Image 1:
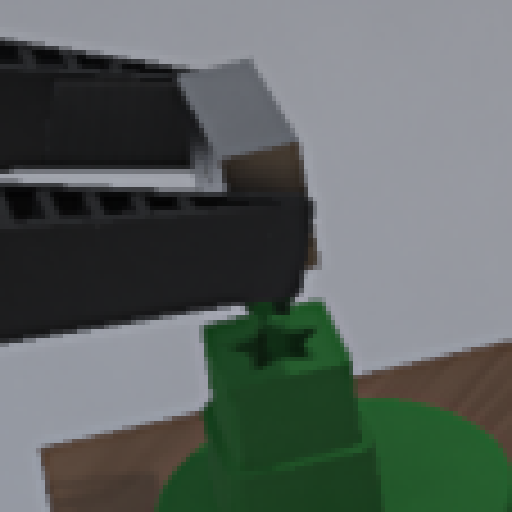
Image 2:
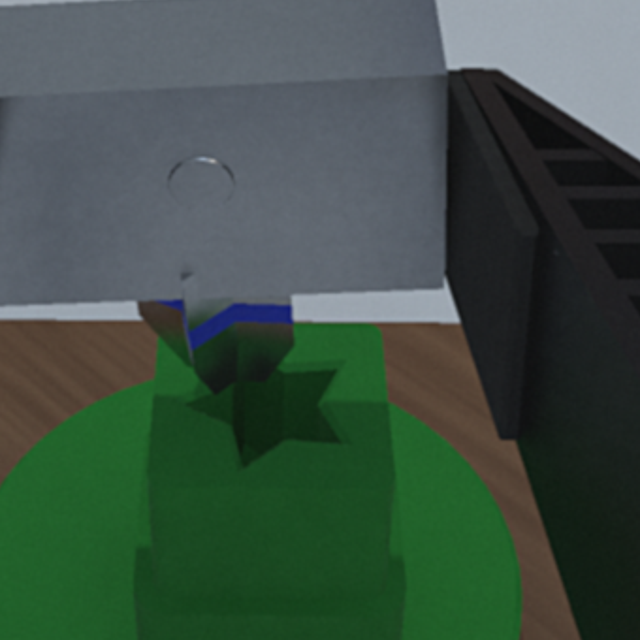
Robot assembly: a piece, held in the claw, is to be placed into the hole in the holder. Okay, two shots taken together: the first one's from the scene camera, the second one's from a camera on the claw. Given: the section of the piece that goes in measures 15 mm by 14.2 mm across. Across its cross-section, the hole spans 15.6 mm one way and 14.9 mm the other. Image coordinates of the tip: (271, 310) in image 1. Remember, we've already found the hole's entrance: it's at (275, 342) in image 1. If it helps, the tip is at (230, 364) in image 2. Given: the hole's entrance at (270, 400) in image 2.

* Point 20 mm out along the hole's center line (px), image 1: (260, 236)
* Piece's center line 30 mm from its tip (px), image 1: (242, 145)
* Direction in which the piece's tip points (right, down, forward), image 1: [0.16, 0.92, 0.36]
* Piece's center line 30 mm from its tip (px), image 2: (201, 107)
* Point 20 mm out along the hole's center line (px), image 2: (272, 239)
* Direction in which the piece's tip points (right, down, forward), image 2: [0.09, 0.79, 0.61]
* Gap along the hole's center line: 4 mm
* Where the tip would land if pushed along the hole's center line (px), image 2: (230, 394)
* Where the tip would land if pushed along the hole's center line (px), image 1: (274, 331)
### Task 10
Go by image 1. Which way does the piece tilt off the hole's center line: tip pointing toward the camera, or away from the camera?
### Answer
Toward
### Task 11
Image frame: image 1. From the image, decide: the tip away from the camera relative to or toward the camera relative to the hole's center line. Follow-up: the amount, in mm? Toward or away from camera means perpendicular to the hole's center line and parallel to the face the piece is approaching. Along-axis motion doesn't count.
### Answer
Away, 4 mm
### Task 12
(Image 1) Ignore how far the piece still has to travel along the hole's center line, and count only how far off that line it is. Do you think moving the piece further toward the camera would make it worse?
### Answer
No
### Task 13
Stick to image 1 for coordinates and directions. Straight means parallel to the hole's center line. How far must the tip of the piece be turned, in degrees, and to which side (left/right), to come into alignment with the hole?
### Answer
2 degrees, left
